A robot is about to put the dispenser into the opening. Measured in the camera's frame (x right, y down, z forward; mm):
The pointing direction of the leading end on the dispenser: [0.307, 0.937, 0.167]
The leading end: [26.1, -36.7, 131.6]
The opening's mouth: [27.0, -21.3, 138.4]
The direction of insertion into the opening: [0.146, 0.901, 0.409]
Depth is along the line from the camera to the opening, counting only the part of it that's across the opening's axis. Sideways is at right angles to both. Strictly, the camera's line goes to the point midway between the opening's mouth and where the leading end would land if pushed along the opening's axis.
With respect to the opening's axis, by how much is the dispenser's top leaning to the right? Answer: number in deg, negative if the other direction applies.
-12
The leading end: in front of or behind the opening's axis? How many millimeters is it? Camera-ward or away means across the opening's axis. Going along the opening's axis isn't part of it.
0.5 mm behind
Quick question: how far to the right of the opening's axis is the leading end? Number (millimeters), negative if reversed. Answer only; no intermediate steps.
1.5
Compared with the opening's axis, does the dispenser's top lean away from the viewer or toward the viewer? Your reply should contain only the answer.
Away
